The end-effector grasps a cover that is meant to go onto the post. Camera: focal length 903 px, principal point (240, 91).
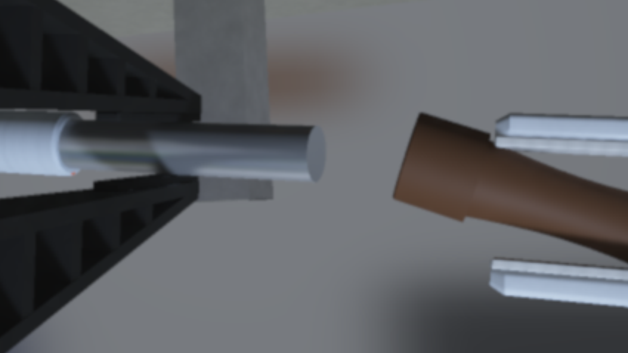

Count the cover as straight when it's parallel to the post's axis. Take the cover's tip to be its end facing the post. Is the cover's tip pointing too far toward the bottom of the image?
No
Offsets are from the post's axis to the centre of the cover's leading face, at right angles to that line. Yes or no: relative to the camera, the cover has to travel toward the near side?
Yes
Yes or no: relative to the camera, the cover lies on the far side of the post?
Yes
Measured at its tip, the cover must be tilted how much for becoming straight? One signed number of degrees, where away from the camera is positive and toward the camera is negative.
+13°
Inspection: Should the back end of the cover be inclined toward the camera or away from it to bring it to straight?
The back end should be inclined 13° toward the camera.
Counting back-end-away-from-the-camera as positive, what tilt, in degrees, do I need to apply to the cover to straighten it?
-13 degrees
